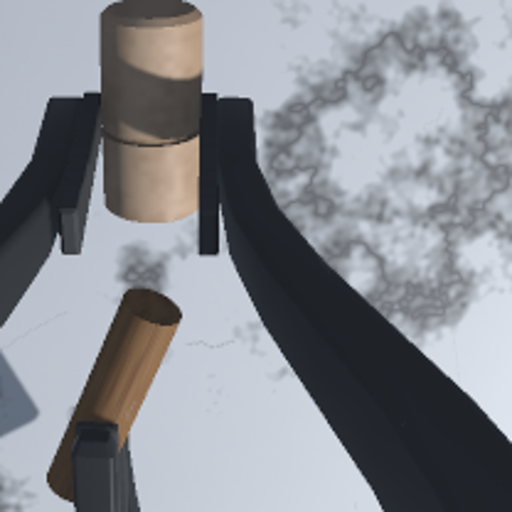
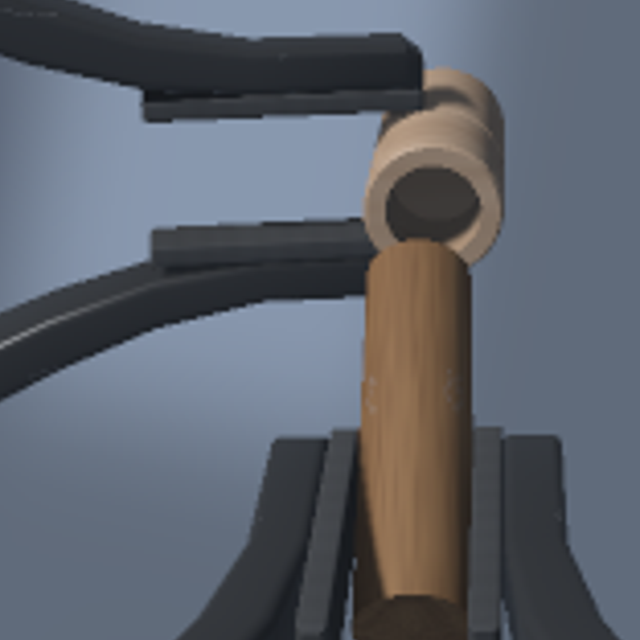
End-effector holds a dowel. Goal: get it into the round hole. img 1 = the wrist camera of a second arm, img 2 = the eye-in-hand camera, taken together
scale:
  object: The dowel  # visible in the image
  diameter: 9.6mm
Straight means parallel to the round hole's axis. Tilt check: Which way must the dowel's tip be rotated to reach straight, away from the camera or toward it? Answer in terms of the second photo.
The tip must be rotated 21° away from the camera.
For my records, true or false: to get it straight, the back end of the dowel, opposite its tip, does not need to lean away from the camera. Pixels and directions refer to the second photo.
True
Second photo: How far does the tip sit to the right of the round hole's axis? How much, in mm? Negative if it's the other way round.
-1
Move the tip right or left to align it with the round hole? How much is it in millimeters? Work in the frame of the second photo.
1 mm right
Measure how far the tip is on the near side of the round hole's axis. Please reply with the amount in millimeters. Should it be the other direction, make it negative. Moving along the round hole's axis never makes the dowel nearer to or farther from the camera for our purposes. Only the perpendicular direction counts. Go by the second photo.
0
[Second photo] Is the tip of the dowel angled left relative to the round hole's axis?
Yes
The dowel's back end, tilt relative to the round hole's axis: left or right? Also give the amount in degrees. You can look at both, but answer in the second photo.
4° right
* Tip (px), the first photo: [152, 306]
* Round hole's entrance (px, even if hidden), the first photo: [153, 203]
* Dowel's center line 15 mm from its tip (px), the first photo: [120, 379]
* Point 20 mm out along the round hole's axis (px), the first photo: [155, 320]
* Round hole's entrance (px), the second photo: [433, 211]
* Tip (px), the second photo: [419, 278]
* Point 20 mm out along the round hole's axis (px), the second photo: [424, 287]
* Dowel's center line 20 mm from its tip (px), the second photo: [416, 441]
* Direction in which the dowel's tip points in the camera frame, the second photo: [-0.03, -0.68, 0.73]
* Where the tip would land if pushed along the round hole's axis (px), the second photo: [426, 214]
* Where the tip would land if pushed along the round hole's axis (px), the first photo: [150, 205]
